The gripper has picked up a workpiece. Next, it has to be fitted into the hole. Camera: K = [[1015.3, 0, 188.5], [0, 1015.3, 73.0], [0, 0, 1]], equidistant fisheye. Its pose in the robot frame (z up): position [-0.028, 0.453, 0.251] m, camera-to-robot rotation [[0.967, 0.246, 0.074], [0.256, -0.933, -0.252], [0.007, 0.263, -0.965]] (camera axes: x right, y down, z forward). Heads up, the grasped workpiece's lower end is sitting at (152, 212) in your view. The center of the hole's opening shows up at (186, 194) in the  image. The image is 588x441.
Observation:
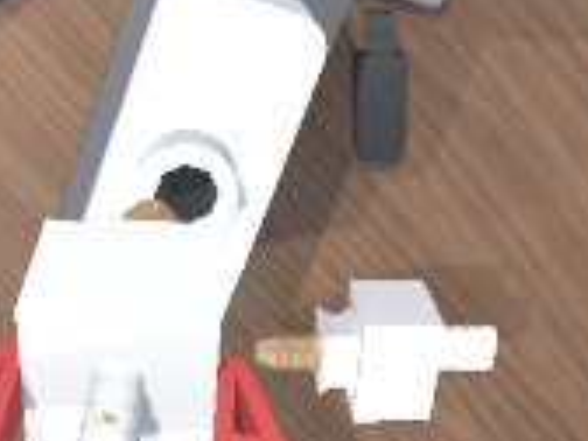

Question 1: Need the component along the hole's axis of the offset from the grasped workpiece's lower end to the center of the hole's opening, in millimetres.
11.5 mm
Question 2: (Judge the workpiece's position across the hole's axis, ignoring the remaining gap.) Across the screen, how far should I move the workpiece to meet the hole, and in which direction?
6.8 mm to the right
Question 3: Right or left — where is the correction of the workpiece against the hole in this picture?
Right
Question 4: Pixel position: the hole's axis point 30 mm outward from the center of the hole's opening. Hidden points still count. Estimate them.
(187, 257)
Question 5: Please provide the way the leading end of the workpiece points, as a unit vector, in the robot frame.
[0.03, 0.19, -0.98]
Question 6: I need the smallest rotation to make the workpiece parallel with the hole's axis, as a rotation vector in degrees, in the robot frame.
[-11, 2, 0]
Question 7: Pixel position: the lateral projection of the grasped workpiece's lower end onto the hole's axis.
(186, 216)
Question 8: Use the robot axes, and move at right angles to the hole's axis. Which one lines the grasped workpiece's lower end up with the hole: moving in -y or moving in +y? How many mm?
+y, 0.9 mm
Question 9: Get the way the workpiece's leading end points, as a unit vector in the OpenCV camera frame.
[0.07, -0.42, 0.90]
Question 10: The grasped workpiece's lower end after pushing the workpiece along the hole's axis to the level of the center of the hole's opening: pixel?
(153, 190)
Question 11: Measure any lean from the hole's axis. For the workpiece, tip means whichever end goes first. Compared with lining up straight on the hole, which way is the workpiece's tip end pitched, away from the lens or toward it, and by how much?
Toward the lens, 10.1°
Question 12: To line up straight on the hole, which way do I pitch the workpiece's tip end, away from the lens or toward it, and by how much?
Away from the lens, 10.1°
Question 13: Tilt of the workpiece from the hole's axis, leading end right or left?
Right
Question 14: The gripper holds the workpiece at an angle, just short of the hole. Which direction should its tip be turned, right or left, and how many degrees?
Left, 4.1 degrees
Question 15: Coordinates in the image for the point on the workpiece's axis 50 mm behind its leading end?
(120, 386)
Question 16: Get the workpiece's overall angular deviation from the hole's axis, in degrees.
10.8°
